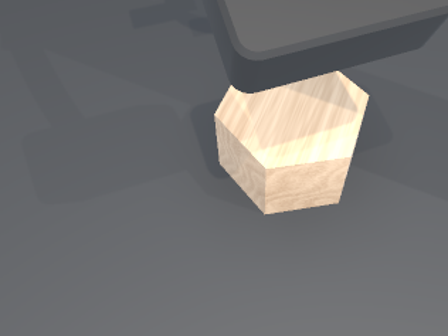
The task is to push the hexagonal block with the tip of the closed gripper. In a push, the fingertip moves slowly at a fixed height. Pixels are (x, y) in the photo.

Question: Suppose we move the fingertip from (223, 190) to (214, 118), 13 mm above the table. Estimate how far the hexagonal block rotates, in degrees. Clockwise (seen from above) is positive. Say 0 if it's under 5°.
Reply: 19

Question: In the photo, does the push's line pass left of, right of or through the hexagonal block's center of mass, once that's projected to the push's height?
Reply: Left of it

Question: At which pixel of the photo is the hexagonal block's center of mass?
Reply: (291, 130)
